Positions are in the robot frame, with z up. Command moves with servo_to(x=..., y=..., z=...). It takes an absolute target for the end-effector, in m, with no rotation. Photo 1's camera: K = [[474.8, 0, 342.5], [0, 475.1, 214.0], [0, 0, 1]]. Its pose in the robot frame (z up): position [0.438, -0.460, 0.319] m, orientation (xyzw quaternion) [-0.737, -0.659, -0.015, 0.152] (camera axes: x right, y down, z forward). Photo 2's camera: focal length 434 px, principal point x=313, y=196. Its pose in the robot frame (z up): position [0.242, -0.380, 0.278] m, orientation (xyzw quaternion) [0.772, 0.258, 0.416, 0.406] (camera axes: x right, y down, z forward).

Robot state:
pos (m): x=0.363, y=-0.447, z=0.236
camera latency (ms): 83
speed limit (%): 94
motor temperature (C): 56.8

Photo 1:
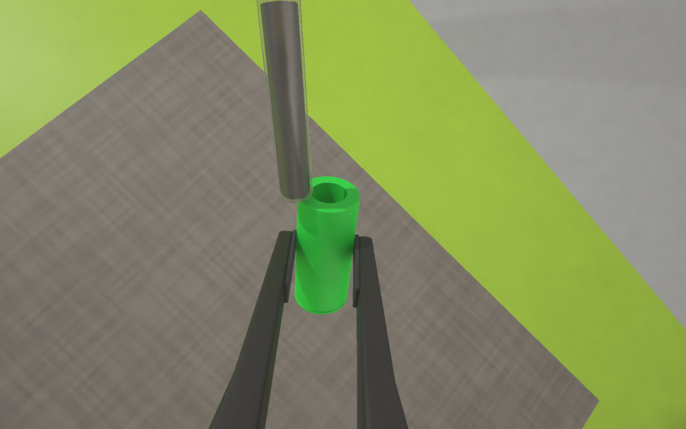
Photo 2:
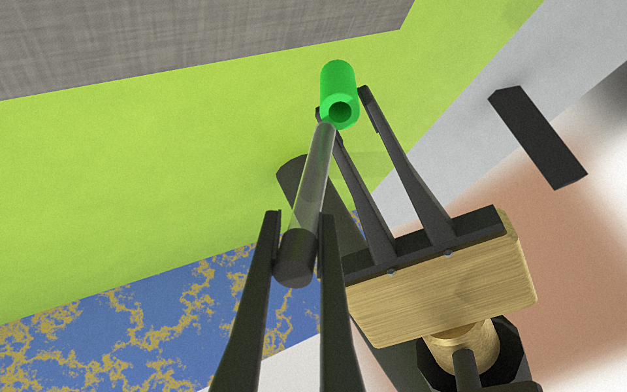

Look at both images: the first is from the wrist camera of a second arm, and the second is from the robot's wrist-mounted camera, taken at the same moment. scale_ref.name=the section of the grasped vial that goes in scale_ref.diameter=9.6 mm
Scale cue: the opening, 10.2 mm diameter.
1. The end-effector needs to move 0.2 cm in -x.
servo_to(x=0.361, y=-0.447, z=0.236)

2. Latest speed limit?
94%

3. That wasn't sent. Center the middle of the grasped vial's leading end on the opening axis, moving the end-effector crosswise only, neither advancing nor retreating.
servo_to(x=0.362, y=-0.437, z=0.235)
